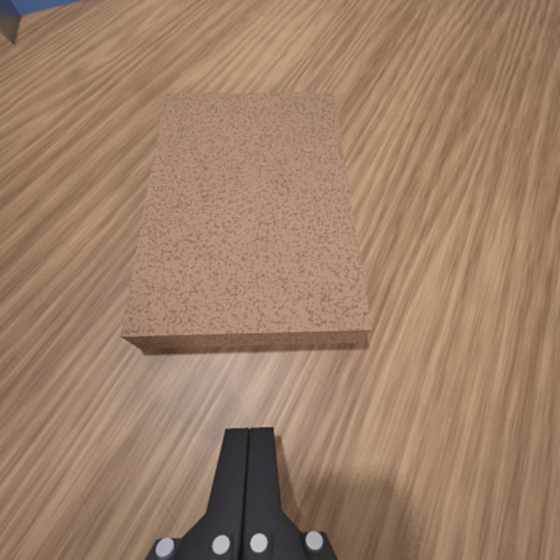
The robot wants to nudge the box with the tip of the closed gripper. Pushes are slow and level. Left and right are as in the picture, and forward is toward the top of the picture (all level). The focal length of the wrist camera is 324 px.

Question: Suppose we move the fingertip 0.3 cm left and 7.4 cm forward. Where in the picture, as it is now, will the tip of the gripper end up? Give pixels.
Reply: (249, 282)

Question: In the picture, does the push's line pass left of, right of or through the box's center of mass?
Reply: Through it

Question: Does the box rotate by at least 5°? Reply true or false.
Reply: false
